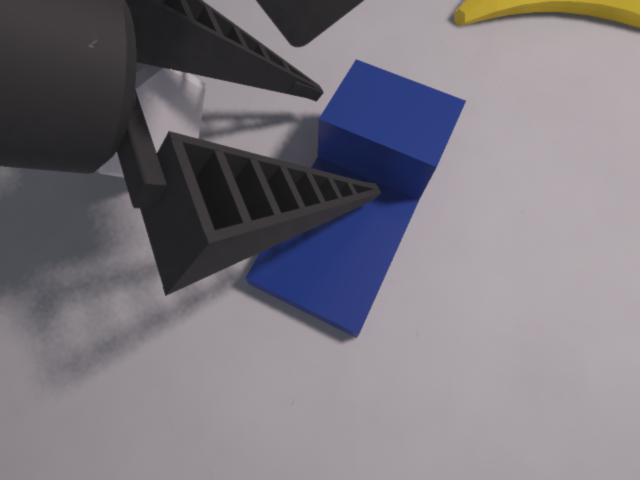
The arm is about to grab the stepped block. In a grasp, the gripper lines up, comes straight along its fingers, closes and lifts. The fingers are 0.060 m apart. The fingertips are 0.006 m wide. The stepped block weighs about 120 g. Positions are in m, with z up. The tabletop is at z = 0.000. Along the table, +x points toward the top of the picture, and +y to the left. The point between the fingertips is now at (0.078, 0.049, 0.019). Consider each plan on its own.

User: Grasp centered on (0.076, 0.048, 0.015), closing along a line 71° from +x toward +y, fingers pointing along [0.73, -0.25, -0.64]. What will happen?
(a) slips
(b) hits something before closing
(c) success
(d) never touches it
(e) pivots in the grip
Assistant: b

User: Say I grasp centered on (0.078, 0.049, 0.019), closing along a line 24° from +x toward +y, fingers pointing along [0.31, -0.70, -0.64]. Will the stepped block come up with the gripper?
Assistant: No

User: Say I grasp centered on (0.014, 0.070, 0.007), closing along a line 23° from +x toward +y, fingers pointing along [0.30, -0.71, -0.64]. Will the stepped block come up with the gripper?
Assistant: No

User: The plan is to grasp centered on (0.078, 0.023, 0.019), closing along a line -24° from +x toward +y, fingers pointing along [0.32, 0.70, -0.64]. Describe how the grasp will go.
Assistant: It's held firmly, and lifts cleanly.

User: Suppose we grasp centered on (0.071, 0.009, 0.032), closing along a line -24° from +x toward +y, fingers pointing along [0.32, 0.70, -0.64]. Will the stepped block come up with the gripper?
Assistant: Yes.
